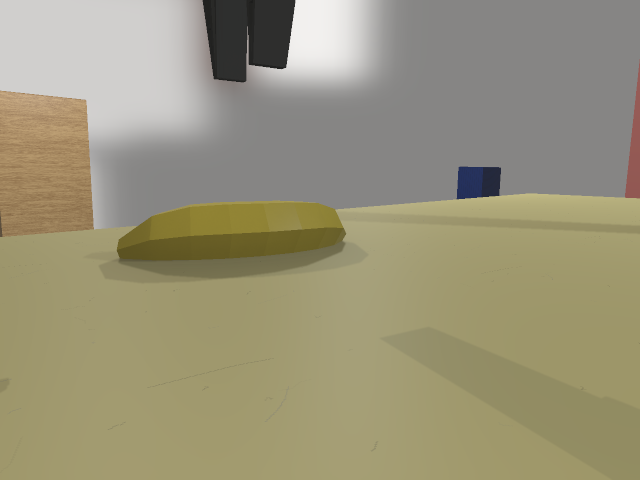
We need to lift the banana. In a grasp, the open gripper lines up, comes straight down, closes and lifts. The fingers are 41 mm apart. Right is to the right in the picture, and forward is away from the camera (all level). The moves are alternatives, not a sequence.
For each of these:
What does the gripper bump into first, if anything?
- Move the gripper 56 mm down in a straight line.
Nothing
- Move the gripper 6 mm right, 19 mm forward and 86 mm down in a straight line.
The banana
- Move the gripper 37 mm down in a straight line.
Nothing
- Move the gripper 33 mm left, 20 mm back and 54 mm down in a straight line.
Nothing
